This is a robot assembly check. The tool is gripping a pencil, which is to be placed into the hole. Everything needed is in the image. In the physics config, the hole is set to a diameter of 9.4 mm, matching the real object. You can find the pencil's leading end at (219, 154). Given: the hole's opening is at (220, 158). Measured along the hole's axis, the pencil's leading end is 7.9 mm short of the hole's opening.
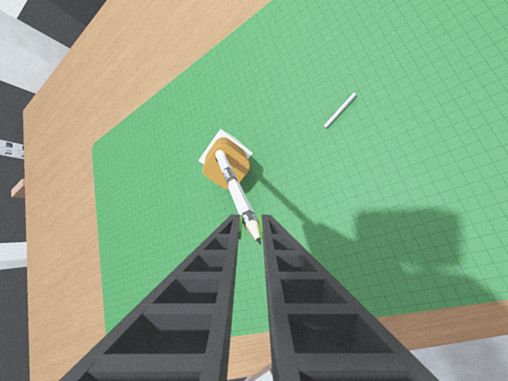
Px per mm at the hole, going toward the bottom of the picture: 0.9
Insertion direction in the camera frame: [-0.12, -0.37, 0.92]
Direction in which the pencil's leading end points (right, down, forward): [-0.26, -0.42, 0.87]
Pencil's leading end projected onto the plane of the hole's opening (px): (219, 152)
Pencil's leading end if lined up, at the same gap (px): (220, 160)
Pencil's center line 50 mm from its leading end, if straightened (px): (219, 167)
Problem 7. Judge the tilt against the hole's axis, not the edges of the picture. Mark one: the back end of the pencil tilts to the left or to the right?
right
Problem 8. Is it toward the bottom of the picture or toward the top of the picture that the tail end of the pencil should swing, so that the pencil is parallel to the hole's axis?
Up
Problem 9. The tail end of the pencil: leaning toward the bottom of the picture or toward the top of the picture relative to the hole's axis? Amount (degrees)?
Down, 4°
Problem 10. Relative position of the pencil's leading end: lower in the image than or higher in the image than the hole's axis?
Higher
